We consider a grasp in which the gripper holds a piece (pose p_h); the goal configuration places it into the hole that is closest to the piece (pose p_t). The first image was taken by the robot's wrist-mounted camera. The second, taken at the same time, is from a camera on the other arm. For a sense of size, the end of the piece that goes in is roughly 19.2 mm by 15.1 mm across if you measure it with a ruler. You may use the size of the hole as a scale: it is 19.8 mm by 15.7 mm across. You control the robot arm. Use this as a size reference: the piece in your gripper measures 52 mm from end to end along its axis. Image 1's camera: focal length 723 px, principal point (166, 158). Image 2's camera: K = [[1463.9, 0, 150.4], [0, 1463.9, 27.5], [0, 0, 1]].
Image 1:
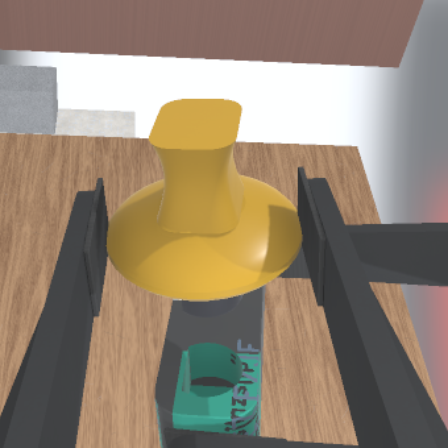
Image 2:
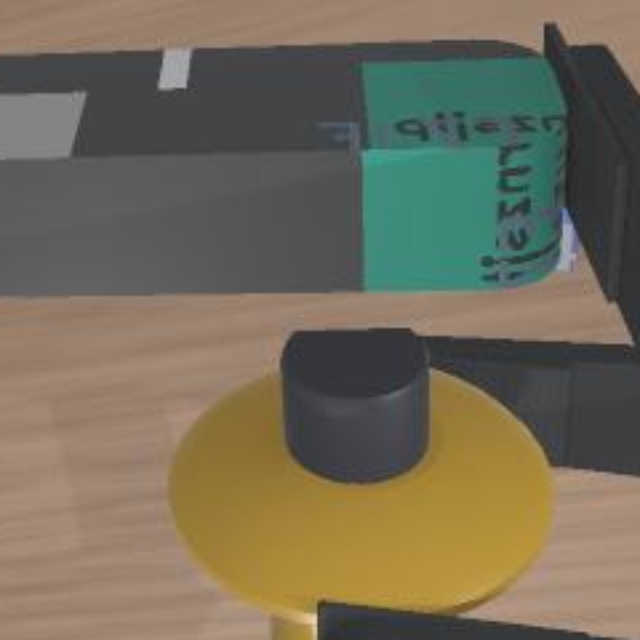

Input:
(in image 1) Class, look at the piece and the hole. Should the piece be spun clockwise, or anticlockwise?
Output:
anticlockwise

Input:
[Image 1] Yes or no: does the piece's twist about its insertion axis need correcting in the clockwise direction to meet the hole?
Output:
No

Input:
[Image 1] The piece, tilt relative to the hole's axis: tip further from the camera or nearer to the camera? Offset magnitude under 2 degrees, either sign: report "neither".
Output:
neither

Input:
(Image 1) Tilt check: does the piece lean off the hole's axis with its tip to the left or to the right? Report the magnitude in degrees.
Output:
0 degrees

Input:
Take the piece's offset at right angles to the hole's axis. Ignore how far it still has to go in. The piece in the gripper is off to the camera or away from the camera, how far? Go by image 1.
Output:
Away from the camera, 8 mm.

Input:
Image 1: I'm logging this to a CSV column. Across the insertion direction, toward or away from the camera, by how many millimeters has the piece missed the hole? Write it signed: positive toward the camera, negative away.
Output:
-8
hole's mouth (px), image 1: (206, 368)
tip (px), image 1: (207, 294)
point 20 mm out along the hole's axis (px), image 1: (202, 312)
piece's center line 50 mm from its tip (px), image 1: (197, 128)
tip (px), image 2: (354, 353)
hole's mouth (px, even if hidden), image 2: (417, 225)
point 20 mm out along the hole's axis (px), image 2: (418, 356)
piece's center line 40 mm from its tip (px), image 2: (360, 584)
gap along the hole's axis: 19 mm
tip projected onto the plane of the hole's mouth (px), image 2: (351, 228)
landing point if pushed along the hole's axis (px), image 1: (210, 347)
